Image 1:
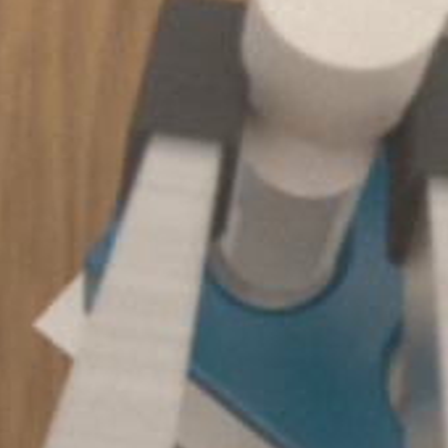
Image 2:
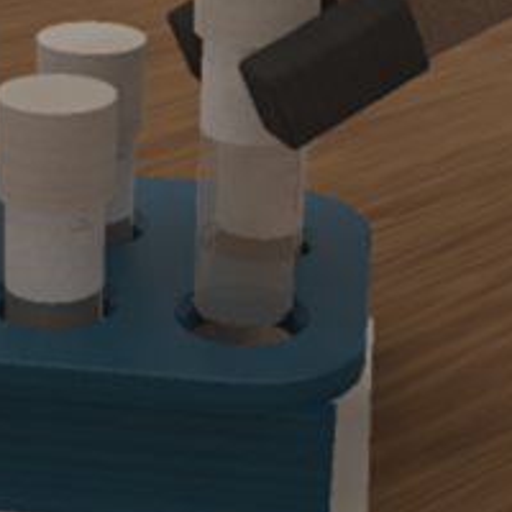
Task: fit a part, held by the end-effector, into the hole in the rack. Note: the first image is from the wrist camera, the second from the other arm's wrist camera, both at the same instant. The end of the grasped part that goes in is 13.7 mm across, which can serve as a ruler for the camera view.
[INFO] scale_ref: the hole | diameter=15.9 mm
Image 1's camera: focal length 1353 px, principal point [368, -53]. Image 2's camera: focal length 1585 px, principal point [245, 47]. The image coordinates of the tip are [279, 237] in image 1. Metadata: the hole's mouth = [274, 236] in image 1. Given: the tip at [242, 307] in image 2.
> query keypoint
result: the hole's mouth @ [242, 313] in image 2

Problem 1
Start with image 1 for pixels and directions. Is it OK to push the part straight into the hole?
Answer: Yes. It's lined up and straight, so push it straight in.
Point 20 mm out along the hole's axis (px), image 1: [295, 161]
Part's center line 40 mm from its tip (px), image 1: [328, 67]
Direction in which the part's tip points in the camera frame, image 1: [-0.17, 0.56, 0.81]
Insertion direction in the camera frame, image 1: [-0.17, 0.56, 0.81]
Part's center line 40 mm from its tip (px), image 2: [255, 33]
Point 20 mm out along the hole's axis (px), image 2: [248, 179]
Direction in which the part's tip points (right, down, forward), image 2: [-0.05, 0.95, 0.29]
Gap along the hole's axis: 0.6 mm
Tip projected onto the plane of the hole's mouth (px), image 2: [242, 311]
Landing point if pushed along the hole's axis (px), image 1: [278, 239]
